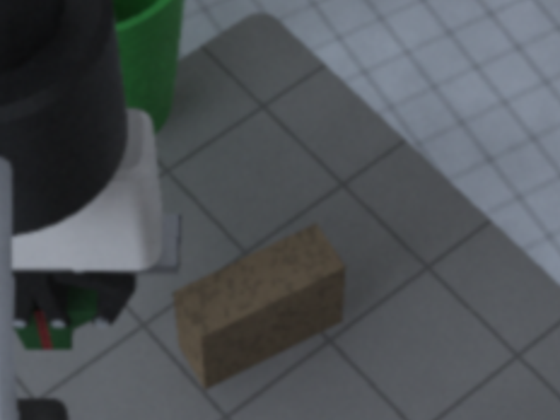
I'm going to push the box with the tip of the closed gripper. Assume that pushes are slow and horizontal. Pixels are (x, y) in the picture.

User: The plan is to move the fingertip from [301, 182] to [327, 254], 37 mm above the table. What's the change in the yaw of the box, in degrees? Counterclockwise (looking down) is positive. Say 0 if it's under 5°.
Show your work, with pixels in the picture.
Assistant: In the picture, it goes mostly down.
The center of mass is at [260, 307]. Projected to the push's height, it's at [259, 288].
The push's line passes right of the center of mass.
Pushing down, right of the center of mass, turns it clockwise.
Answer: -28
